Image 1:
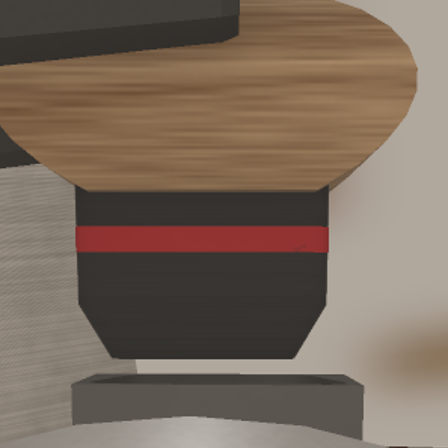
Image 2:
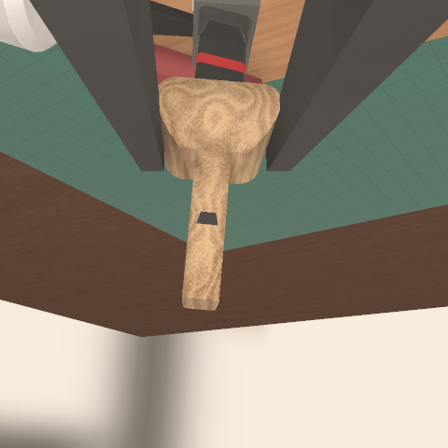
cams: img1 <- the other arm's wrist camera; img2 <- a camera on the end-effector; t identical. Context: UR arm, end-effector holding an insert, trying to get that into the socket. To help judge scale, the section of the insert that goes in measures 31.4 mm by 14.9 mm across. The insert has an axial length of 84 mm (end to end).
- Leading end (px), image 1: x=203, y=355
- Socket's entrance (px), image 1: x=219, y=378
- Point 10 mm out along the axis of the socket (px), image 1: x=219, y=304
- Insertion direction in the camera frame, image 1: [0.00, 0.99, 0.15]
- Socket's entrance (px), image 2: x=222, y=39
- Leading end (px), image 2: x=222, y=44
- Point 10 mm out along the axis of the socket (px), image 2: x=221, y=66
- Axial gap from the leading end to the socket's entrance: 3.1 mm
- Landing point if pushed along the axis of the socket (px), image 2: x=223, y=35
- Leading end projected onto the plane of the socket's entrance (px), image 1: x=203, y=378

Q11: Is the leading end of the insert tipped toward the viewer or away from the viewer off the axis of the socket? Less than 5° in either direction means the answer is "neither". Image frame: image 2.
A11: neither

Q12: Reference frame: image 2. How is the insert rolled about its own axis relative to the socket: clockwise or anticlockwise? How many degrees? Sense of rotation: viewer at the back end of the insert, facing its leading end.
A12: Anticlockwise, 1°

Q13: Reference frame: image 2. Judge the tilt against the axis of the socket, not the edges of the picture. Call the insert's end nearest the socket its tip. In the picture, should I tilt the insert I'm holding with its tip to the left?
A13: Yes

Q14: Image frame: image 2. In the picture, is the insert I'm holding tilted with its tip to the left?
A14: No

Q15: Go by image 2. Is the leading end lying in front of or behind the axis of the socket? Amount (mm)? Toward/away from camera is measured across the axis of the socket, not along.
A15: In front, 2.1 mm

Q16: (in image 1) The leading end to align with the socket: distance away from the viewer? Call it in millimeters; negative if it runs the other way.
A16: -0.1
